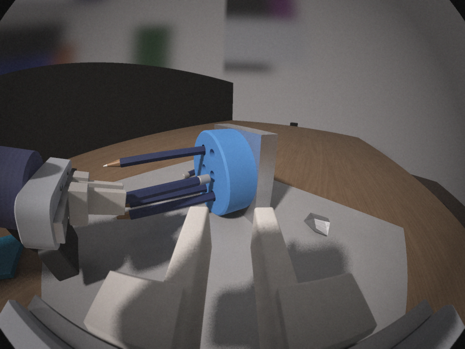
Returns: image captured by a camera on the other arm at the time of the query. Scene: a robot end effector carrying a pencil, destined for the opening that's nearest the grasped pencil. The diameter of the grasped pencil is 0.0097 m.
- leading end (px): [208, 178]
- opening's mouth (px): [212, 176]
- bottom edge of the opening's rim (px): [213, 182]
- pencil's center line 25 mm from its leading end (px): [187, 183]
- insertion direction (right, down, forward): [0.86, -0.18, 0.48]
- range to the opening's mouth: 18.4 cm
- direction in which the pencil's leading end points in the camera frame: [0.73, -0.18, 0.66]
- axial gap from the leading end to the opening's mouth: 0.45 cm
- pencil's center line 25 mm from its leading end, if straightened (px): [186, 182]
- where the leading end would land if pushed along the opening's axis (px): [212, 177]
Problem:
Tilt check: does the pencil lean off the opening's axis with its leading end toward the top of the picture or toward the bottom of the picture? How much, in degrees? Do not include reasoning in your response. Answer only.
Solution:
2 degrees up
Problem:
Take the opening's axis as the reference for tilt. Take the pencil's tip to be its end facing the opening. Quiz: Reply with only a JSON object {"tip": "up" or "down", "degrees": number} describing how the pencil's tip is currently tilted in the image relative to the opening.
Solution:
{"tip": "up", "degrees": 2}
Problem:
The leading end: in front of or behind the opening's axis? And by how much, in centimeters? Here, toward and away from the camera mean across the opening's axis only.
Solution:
Unclear from this view: somewhere between 0.30 cm in front and 0.90 cm behind. A closer look or another angle would help.
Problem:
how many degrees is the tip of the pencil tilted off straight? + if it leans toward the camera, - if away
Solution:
-12°
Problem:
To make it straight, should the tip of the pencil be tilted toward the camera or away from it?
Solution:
The tip should be tilted 12° toward the camera.
